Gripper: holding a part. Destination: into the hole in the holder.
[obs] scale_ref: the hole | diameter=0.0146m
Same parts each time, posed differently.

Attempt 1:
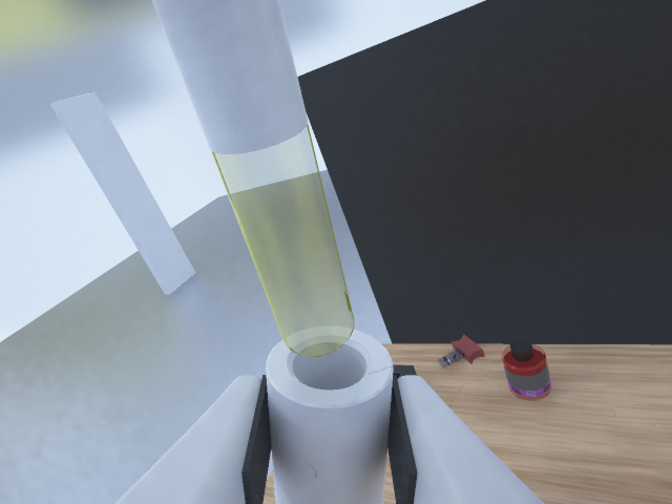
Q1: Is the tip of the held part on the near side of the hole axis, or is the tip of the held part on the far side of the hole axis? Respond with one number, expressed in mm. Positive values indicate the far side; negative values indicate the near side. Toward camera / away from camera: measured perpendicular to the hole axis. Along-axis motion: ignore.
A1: -1
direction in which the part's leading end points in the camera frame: [0.20, 0.81, 0.55]
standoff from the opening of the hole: 8 mm

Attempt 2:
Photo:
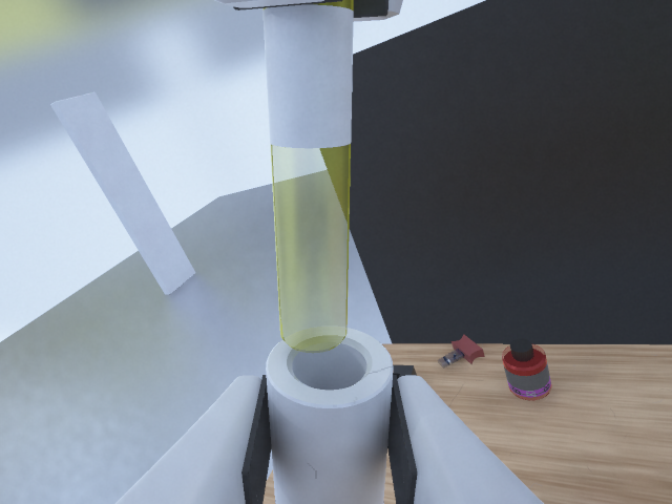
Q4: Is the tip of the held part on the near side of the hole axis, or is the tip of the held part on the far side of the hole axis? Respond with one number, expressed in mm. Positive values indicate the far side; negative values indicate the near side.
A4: 4
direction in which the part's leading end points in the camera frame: [0.00, 0.93, 0.37]
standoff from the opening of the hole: 3 mm

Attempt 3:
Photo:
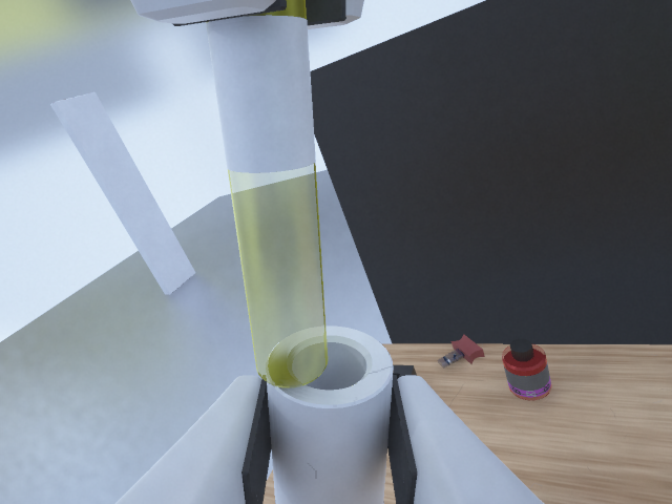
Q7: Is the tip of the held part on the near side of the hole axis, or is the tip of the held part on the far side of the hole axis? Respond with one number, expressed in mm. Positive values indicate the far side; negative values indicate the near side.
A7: -2
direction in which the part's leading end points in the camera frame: [0.05, 0.93, 0.38]
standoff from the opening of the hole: 1 mm
